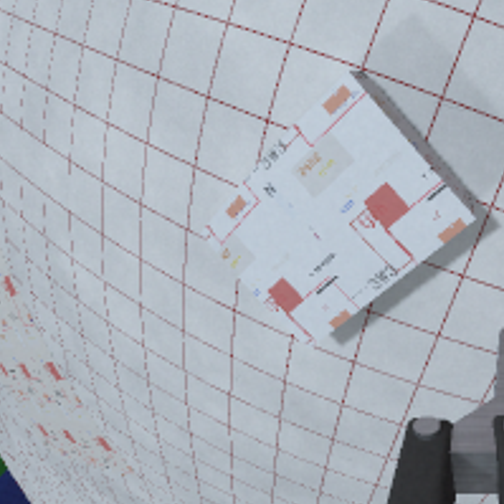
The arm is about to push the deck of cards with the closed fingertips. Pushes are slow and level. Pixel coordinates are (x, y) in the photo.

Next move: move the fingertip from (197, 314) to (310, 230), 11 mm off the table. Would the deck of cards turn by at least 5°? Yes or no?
No
